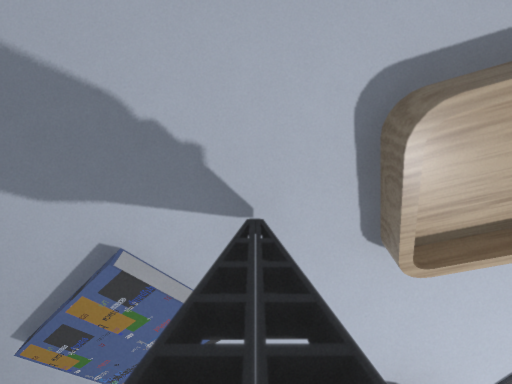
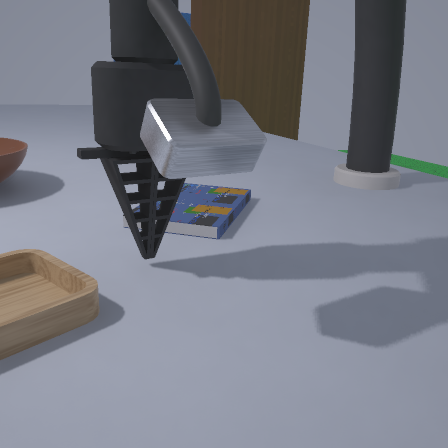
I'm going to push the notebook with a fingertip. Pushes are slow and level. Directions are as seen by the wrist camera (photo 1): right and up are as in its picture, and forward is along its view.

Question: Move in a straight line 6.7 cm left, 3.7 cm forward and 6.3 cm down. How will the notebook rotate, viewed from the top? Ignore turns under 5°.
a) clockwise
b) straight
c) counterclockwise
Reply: b

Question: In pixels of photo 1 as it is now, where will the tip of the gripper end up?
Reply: (154, 309)

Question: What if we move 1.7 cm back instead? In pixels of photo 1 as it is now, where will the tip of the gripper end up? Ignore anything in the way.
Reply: (254, 228)

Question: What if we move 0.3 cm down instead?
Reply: (255, 229)
